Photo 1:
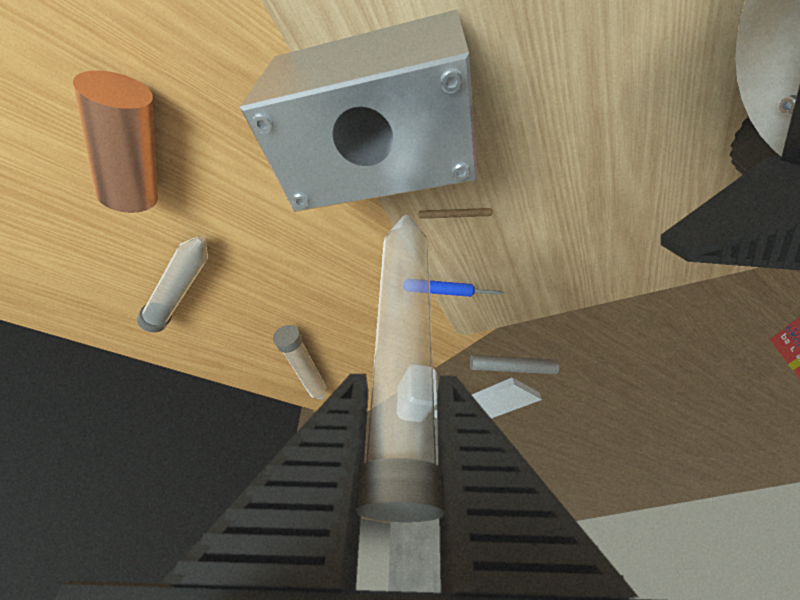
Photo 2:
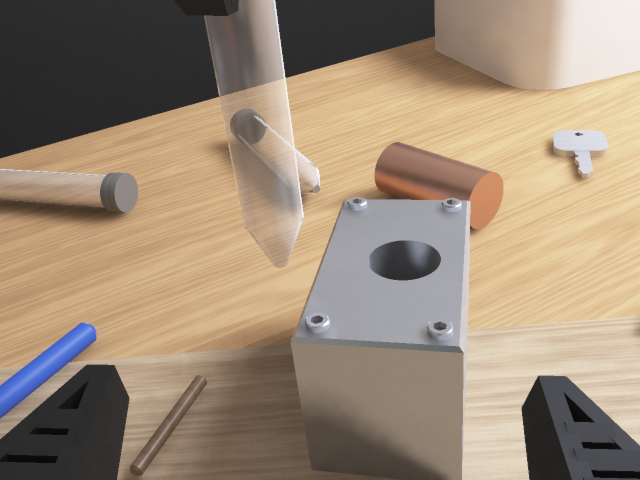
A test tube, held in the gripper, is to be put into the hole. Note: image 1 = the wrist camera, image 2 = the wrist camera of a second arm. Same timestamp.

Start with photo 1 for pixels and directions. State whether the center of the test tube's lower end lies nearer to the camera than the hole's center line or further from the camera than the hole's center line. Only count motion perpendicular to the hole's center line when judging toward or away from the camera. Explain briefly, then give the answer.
Photo 1: tip at (406, 219), hole at (363, 138)
Photo 2: tip at (280, 263), hole at (404, 259)
Let g be the gap along the axis, d the offset away from photo 1's camera, and s the offset to the right in photo 1
s ≈ 17.4 mm
In photo 1 it looks 23.9 mm out along the axis: 0.46 g + 0.88 d - 0.13 s = 23.9
In photo 2 it looks 0.1 mm out along the axis: 0.83 g + 0.24 d - 0.5 s = 0.1
Solving: g = 2.4 mm, d = 28.5 mm
So: further
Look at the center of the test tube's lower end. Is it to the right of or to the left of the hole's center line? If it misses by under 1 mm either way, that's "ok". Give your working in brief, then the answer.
Tip at (406, 219), hole at (363, 138)
Gap along the axis ≈ 2.4 mm
Pushed straight in, it lands at (406, 215)
Its miss has a component of 49.6 px to the right
Scale that way ≈ 2.86 px/mm
Offset = 49.6 / 2.86 = 17.3 mm
So: right
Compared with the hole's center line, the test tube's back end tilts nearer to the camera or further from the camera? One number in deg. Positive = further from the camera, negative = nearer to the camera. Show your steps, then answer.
If it were straight, the test tube would be seen about 38° from end-on
It's seen about 38° from end-on
Its back end leans 38 - 38 = 0°
So: 0
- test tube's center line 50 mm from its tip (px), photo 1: (404, 326)
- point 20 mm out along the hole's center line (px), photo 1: (356, 171)
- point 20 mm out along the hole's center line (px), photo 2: (401, 193)
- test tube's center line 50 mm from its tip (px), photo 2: (251, 84)
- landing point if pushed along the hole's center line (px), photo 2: (281, 271)
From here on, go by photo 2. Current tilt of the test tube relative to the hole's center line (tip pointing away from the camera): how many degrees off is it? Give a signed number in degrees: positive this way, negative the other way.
0
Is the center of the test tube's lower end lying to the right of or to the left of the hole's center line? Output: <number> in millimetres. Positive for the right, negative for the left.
-33.3
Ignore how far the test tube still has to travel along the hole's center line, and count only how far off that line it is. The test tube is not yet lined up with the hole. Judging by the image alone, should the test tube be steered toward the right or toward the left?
Toward the right
